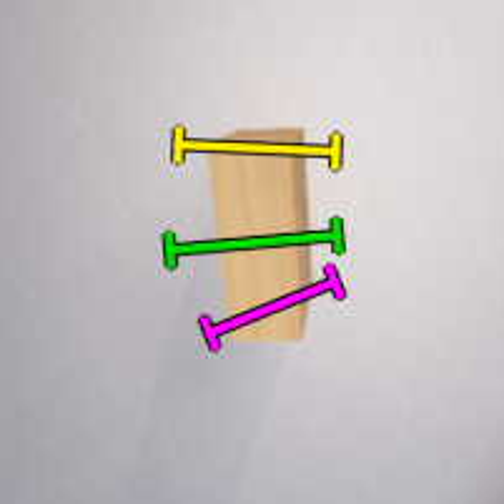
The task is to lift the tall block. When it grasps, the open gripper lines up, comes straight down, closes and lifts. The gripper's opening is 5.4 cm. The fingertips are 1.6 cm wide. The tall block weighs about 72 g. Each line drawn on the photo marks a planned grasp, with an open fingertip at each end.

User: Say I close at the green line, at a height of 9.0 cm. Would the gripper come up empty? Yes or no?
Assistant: Yes
